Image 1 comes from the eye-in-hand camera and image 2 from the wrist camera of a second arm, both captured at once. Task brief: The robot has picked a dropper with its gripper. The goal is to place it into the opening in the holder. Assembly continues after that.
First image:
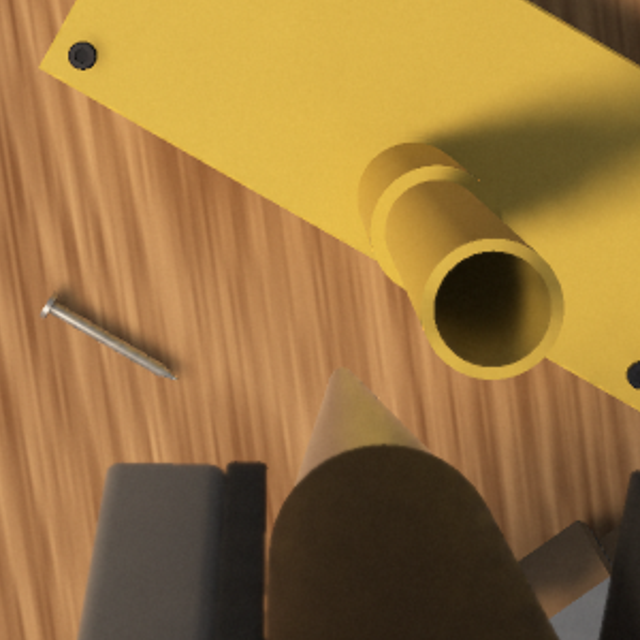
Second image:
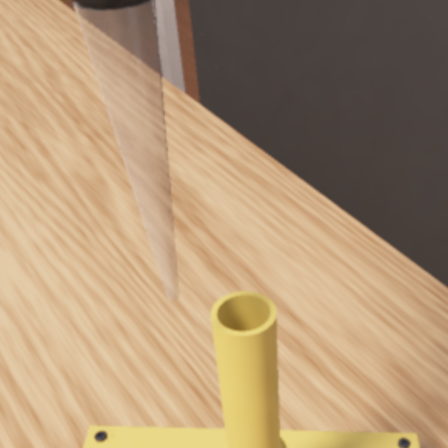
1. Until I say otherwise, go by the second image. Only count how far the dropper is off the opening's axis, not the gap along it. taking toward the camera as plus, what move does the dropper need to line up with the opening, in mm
-8.3 mm

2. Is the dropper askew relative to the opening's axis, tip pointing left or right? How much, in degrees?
right, 1.2°

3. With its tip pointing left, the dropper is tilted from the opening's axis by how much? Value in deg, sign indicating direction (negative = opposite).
-1.2

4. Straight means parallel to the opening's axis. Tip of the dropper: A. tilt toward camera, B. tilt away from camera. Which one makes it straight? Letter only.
B

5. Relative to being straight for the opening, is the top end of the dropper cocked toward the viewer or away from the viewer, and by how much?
Away from the viewer, 4.2°
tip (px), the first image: (342, 379)
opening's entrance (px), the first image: (492, 309)
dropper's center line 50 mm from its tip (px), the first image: (379, 540)
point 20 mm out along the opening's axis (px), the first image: (526, 356)
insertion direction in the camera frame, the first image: [0.00, -0.09, 1.00]
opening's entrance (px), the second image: (243, 312)
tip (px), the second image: (173, 296)
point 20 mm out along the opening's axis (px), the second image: (237, 238)
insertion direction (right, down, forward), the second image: [0.00, 0.71, 0.71]
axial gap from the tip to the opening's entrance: 14.0 mm
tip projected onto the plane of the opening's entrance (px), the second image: (182, 347)
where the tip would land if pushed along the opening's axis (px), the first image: (337, 344)
